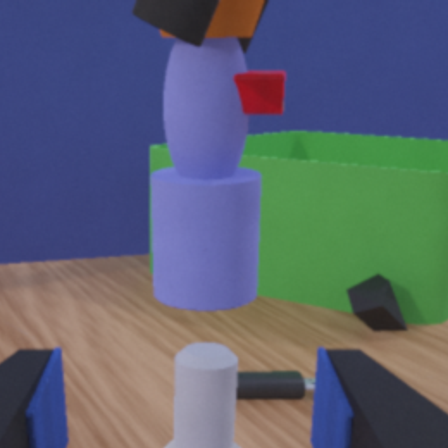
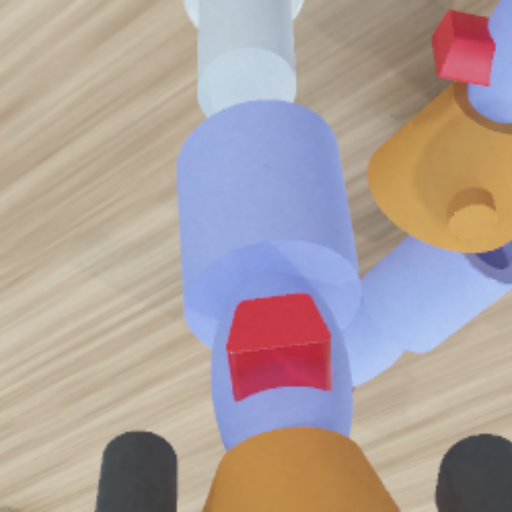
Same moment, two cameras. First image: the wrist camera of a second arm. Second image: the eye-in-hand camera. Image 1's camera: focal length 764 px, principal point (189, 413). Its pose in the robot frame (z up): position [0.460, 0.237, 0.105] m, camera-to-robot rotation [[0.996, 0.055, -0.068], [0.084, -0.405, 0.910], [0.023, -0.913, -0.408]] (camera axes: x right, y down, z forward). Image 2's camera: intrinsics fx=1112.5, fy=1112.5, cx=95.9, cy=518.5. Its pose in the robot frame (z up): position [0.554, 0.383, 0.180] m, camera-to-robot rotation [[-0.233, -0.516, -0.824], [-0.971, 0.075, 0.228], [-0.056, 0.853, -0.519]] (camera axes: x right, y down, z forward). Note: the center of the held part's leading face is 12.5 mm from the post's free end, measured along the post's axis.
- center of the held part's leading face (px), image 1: (205, 294)
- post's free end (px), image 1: (206, 349)
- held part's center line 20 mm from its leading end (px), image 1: (205, 196)
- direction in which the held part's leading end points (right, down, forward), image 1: [0.00, 0.89, 0.46]
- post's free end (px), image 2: (246, 100)
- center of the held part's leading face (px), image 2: (256, 165)
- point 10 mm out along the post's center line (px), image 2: (247, 149)
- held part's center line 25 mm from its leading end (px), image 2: (272, 309)
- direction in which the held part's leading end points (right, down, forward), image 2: [0.00, -0.86, 0.51]
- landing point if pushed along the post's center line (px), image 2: (255, 102)
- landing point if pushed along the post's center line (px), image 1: (203, 351)

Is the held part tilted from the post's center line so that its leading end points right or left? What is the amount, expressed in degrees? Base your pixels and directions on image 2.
3.2 degrees left

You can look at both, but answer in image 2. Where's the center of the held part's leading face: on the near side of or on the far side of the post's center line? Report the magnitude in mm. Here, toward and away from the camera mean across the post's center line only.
0.5 mm to the far side

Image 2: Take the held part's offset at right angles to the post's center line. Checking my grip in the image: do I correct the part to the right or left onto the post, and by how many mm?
Left, 1.1 mm

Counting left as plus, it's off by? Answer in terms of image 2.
-1.1 mm
